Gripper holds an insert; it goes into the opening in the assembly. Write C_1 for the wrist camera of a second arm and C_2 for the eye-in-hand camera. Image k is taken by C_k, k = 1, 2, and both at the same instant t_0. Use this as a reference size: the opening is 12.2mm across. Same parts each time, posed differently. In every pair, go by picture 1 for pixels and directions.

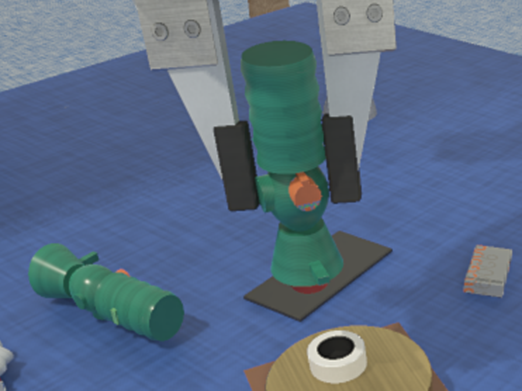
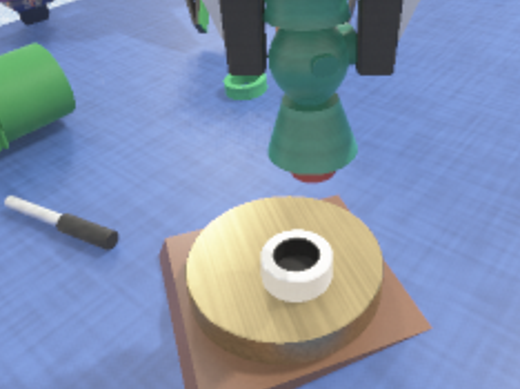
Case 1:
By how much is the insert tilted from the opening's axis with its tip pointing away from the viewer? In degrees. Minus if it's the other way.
0.5
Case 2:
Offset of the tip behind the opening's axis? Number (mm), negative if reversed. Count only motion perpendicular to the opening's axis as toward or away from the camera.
0
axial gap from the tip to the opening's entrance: 26 mm

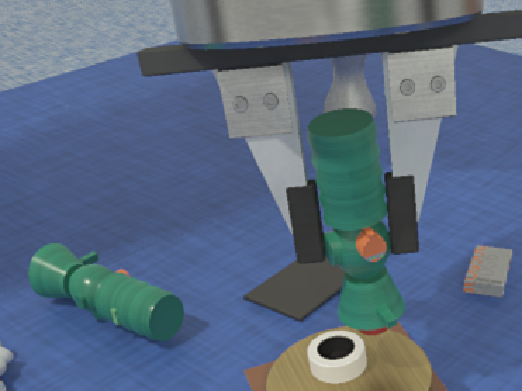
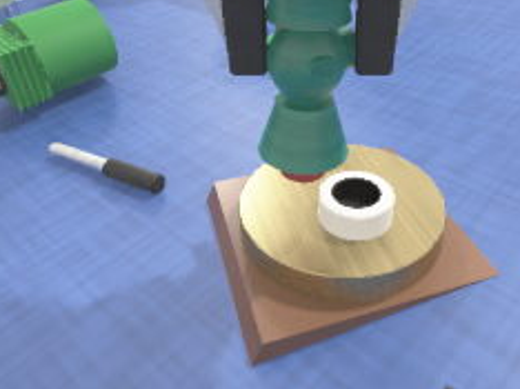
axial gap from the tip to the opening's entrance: 7 mm
